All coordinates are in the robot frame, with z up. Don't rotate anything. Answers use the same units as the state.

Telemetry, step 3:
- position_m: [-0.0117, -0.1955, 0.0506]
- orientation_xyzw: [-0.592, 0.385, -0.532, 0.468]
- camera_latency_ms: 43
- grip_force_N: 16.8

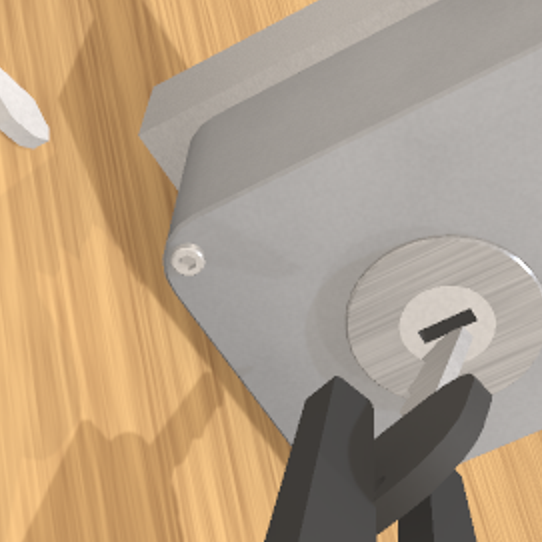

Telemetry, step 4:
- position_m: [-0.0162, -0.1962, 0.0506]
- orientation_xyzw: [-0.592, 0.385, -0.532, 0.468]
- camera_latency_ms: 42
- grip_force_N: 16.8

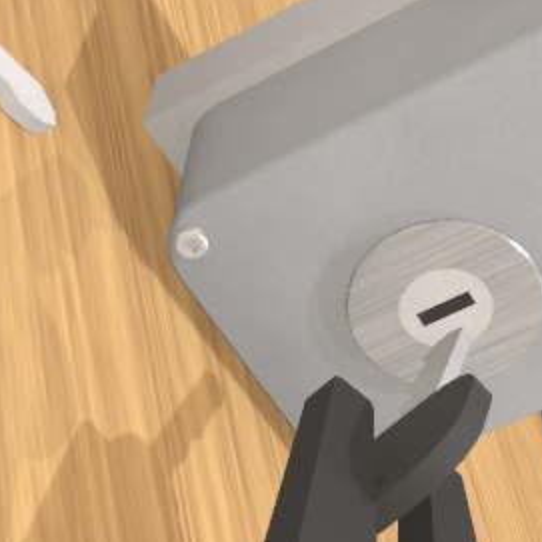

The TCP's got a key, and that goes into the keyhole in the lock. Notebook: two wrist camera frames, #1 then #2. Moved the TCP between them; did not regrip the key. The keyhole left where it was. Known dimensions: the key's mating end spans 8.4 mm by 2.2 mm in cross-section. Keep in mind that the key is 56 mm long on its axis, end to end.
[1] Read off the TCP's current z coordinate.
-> 0.0506 m
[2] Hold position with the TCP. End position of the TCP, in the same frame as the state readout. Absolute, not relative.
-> [-0.0162, -0.1962, 0.0506]
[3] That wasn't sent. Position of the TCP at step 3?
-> [-0.0117, -0.1955, 0.0506]
